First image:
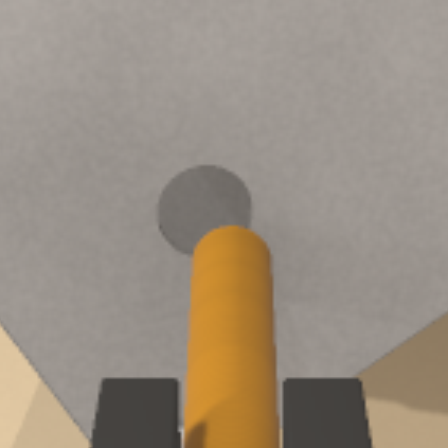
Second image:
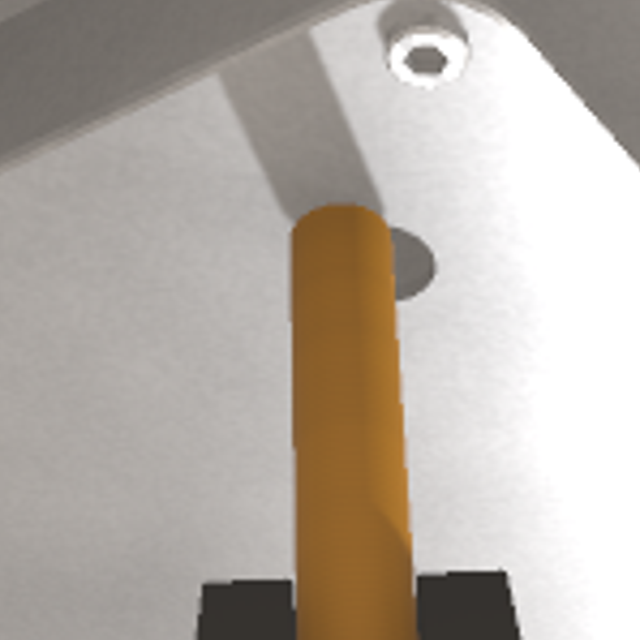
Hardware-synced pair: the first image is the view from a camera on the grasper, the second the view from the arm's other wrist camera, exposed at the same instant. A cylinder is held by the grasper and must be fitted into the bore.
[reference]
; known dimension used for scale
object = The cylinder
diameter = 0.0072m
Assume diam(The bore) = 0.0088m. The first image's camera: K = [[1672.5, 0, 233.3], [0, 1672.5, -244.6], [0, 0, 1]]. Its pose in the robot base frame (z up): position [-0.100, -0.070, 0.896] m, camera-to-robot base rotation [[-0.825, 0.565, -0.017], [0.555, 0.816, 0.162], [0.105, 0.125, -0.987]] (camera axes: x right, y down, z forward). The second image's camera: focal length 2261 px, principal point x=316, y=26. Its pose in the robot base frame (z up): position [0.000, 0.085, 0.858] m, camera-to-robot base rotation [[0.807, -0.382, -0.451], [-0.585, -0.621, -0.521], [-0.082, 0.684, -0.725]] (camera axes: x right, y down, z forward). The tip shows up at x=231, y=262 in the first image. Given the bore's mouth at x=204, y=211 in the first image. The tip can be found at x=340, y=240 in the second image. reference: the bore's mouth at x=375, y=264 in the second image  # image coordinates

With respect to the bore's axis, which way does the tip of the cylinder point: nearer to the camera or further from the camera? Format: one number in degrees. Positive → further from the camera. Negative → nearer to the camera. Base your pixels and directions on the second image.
4.5

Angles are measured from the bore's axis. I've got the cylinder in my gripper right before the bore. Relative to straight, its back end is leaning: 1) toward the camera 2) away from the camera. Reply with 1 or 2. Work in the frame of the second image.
1

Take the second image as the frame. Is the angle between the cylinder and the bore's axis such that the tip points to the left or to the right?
left

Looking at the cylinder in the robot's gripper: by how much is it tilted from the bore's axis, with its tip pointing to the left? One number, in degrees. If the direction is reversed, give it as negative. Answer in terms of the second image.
5.7

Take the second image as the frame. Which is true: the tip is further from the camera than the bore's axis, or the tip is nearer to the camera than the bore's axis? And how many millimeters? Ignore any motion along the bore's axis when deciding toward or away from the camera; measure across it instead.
nearer, 4 mm

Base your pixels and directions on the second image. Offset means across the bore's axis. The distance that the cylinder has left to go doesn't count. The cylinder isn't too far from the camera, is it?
No, it isn't.
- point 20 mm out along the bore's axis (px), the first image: x=227, y=310
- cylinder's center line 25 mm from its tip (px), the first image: x=231, y=425
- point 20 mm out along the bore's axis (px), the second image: x=356, y=494
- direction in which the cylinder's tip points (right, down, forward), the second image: [-0.02, -0.63, 0.78]
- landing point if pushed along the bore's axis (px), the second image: x=342, y=223
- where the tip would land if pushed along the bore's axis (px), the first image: x=230, y=255
